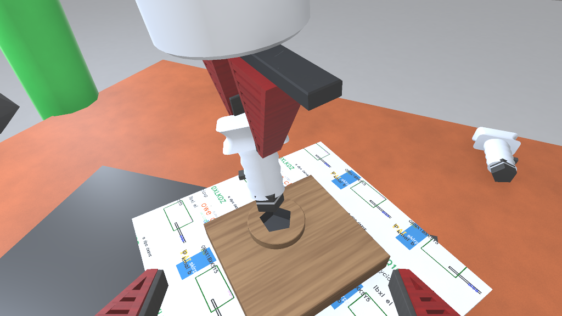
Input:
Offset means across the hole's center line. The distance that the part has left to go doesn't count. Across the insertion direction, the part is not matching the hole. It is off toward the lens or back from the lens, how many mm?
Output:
Back from the lens, 4 mm.

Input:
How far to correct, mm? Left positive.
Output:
-4 mm

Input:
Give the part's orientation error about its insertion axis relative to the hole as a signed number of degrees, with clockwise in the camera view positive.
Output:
22°

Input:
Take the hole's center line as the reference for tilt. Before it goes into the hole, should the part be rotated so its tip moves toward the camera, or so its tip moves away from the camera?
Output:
It should be rotated so its tip moves away from the camera.

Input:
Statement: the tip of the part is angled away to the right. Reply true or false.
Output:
true

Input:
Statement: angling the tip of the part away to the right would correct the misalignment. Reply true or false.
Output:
false

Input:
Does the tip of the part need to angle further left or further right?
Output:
Further left
